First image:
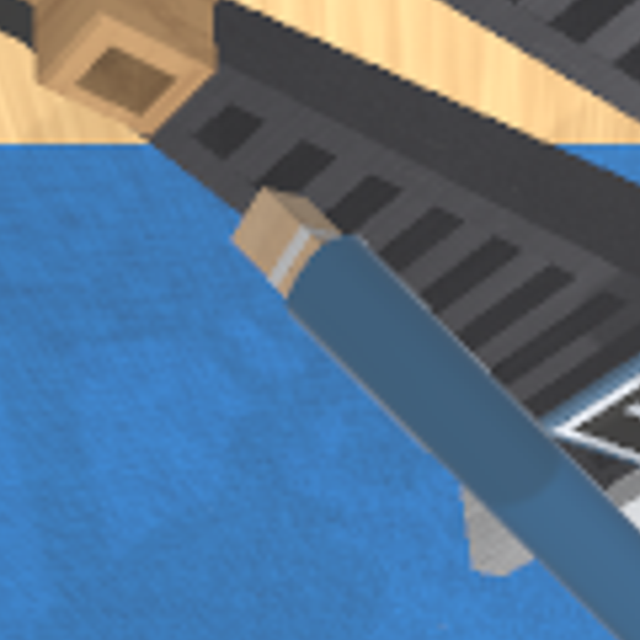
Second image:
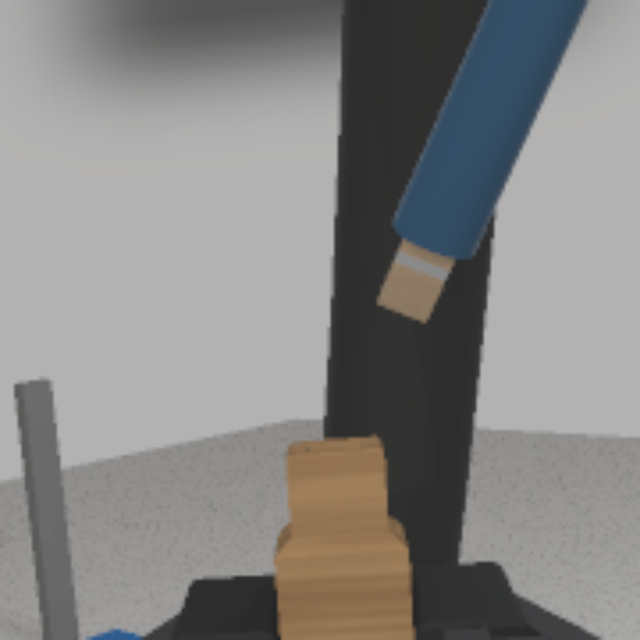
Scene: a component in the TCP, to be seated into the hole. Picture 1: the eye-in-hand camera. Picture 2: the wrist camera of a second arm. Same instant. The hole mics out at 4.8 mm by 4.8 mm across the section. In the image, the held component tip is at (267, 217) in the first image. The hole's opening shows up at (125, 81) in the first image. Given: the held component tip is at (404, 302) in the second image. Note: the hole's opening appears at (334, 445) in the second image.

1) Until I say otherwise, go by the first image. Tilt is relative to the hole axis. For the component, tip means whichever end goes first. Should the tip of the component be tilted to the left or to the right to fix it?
The tip should be tilted to the right.
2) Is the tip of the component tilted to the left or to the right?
The tip is tilted to the left.
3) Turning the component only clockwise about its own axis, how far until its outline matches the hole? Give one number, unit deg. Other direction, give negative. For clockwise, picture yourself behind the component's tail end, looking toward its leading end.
-7
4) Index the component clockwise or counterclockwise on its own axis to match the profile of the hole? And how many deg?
counterclockwise, 7°
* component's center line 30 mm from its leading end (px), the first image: (573, 529)
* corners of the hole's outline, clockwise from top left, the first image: (110, 45), (177, 78), (140, 116), (73, 85)
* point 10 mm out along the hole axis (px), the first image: (128, 205)
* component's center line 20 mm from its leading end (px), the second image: (511, 63)
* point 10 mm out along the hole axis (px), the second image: (326, 329)
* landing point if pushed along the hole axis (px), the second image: (412, 449)
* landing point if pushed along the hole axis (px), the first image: (259, 70)
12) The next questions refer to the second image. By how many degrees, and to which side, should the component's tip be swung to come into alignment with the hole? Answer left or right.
24 degrees, right
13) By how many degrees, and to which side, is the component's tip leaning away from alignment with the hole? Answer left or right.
24 degrees, left
